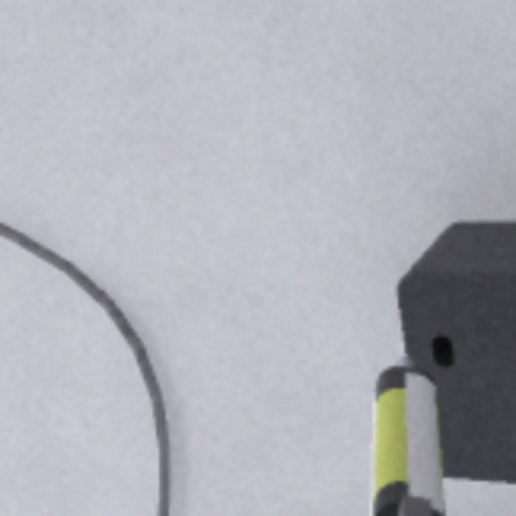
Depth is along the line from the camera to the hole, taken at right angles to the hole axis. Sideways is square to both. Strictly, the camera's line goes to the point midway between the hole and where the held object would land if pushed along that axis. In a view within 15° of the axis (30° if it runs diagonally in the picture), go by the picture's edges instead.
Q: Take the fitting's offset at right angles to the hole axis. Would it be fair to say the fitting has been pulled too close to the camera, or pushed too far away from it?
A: pulled
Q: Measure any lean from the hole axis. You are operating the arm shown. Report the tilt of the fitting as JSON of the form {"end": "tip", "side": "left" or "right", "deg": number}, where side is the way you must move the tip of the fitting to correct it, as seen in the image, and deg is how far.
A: {"end": "tip", "side": "right", "deg": 17}
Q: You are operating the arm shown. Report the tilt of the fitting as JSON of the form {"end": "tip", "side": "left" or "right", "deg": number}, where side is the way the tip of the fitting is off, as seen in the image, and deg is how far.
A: {"end": "tip", "side": "left", "deg": 17}
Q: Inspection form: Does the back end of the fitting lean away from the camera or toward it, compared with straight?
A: The back end leans 12° toward the camera.
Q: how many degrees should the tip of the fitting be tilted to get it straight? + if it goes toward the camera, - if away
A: +12°
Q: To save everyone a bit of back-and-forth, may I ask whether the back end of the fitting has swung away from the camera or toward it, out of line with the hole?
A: Toward
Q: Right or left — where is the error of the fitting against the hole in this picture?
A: Left
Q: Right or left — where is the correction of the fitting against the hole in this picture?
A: Right
